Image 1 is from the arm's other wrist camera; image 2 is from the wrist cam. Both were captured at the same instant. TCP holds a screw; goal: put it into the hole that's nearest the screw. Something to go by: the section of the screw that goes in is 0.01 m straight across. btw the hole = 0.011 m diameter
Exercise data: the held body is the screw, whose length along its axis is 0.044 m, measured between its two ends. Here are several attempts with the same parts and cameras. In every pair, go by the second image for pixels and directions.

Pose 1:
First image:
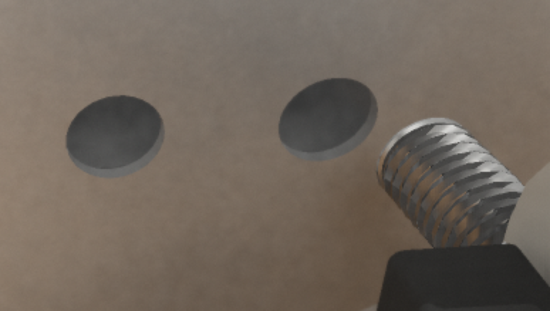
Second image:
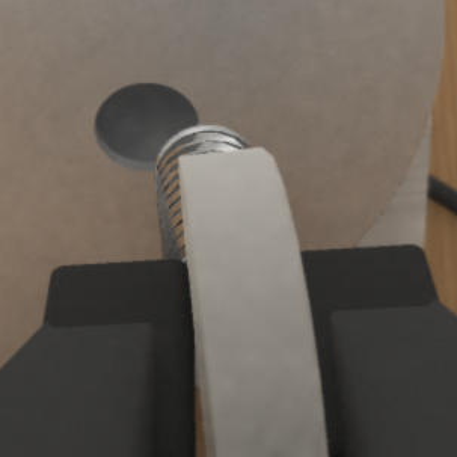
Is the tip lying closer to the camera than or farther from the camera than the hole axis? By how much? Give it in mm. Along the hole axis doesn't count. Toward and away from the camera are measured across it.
closer, 1.5 mm

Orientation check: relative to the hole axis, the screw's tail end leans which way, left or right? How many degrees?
right, 3°

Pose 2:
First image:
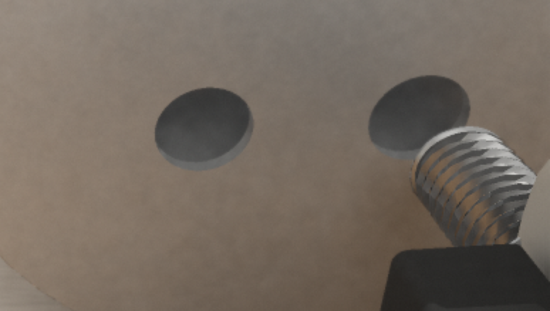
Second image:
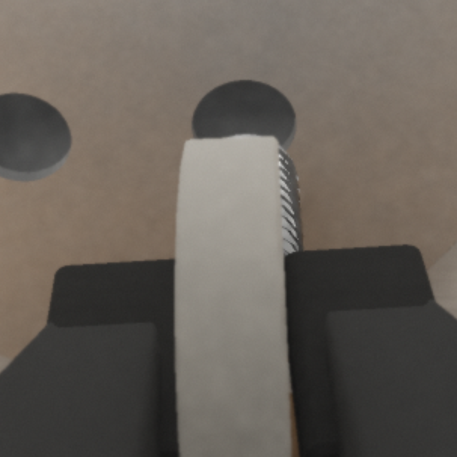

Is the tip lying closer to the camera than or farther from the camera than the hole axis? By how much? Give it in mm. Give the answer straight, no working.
closer, 0.1 mm

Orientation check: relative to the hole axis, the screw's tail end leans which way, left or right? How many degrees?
left, 2°
